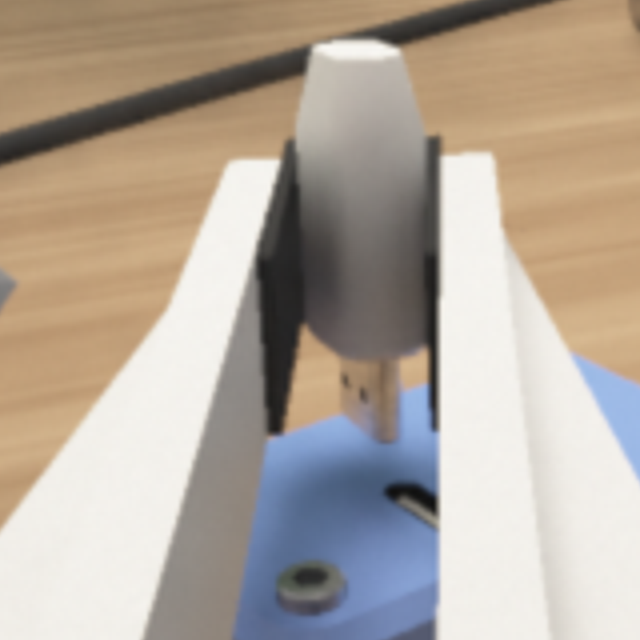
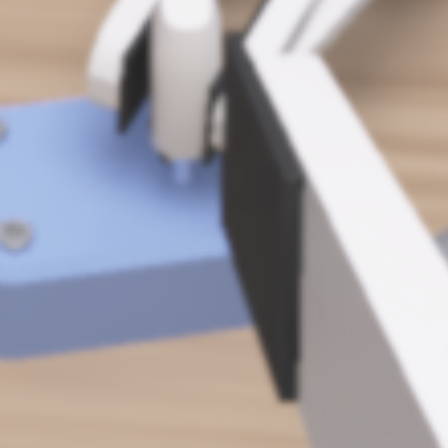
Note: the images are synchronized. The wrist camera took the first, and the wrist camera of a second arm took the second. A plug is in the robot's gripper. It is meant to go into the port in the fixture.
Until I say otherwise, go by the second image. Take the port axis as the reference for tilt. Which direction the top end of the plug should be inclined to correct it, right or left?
It should be inclined to the right.
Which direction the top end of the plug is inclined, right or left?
It is inclined to the left.
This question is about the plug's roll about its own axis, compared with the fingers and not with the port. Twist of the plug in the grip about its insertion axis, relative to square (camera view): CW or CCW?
CCW
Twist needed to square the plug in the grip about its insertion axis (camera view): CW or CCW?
CW
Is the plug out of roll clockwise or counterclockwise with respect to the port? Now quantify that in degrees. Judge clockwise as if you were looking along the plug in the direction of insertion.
Clockwise, 13 degrees
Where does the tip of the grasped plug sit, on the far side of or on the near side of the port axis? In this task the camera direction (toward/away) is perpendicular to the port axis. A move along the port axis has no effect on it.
Near side
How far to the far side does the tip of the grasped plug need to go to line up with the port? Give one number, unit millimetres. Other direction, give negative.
+6.3
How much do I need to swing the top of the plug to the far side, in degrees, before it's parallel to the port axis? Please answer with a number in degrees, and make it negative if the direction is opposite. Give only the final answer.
+6
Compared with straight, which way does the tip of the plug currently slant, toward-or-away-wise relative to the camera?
Away from the camera
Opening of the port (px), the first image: (427,506)
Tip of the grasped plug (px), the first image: (371,426)
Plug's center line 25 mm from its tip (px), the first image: (358,103)
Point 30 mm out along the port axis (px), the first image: (413,119)
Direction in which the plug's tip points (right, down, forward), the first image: [0.03, 0.98, 0.19]
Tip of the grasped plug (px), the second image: (182,155)
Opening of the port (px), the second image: (167,138)
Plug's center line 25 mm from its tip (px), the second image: (186,22)
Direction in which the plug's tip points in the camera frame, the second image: [0.07, 0.65, 0.76]
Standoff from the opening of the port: 4.0 mm
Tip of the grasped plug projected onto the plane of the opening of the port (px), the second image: (180,178)
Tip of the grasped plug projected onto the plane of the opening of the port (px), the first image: (373,473)
